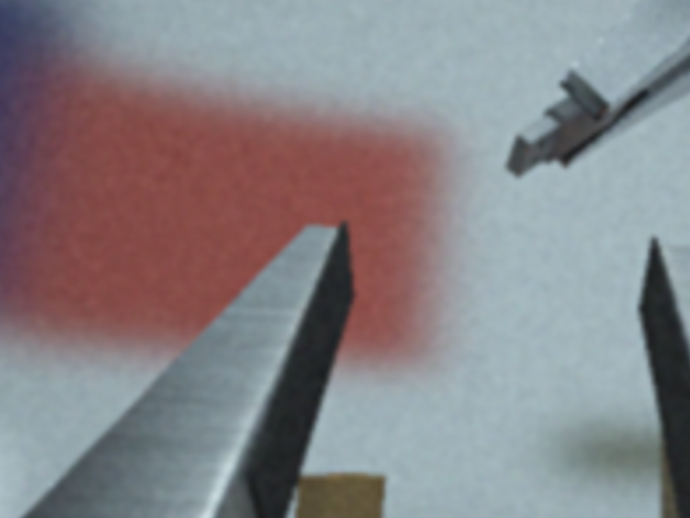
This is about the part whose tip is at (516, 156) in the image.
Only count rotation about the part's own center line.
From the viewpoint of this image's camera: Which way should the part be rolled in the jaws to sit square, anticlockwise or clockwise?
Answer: clockwise
